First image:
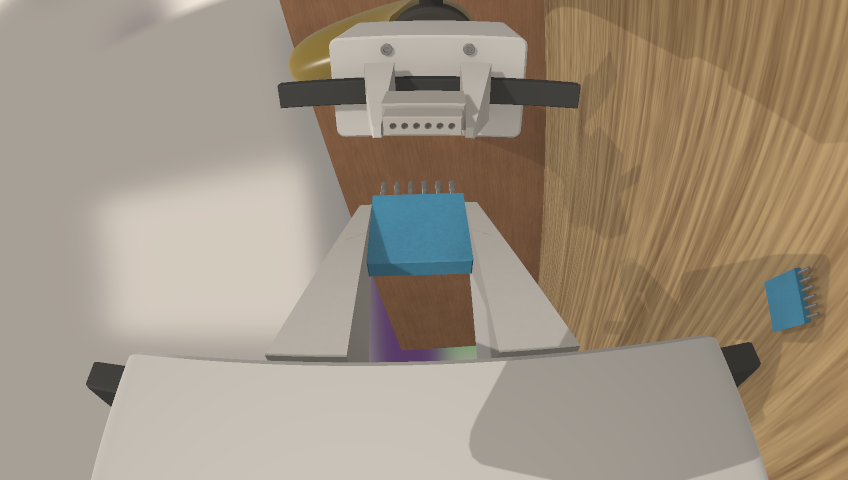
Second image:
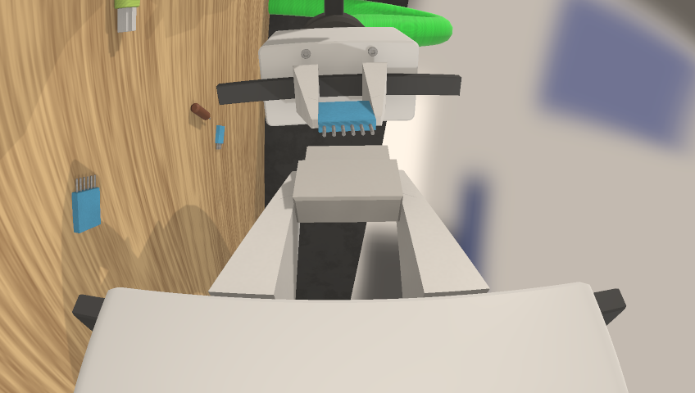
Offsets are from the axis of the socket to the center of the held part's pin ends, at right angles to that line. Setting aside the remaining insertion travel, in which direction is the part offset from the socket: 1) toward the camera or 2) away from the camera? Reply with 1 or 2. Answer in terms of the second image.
2

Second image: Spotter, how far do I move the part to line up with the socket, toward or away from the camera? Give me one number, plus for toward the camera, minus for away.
+7.6 mm

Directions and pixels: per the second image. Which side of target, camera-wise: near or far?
Far.

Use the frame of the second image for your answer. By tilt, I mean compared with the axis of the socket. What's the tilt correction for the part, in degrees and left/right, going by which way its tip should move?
4° left

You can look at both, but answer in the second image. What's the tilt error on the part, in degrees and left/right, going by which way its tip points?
4° right

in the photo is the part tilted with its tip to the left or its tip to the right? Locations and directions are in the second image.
right

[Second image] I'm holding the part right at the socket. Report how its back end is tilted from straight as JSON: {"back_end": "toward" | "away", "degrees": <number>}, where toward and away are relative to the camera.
{"back_end": "away", "degrees": 9}
